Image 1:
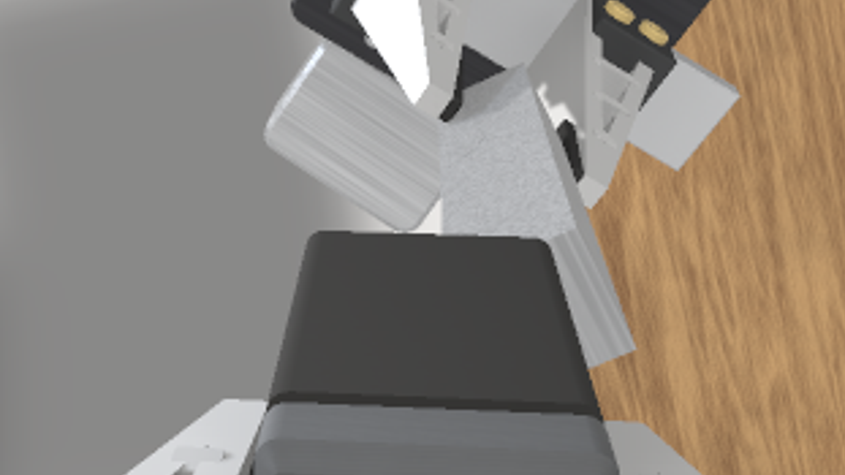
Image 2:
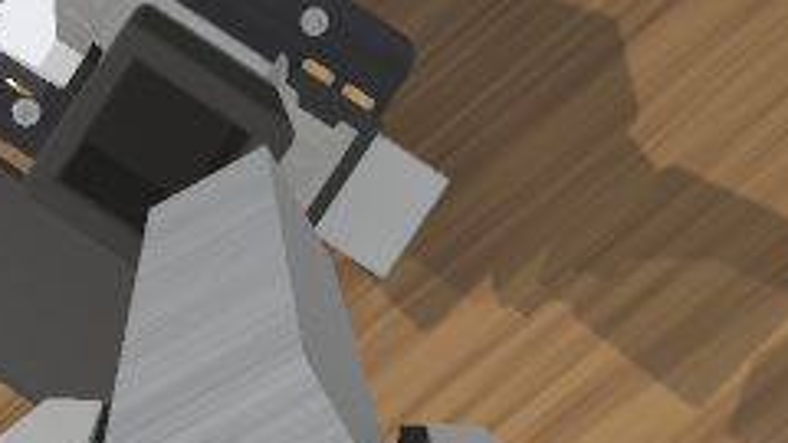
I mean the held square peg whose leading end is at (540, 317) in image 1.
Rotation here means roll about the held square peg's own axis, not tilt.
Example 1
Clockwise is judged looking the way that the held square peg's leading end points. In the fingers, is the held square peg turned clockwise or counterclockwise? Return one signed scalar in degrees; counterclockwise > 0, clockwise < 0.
+32

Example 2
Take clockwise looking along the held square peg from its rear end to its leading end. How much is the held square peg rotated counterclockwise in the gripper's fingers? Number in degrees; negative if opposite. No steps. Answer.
+32

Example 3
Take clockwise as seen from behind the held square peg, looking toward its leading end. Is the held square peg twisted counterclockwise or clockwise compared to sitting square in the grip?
counterclockwise

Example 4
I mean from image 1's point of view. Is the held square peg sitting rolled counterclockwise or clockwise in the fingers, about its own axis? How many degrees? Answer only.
clockwise, 32 degrees
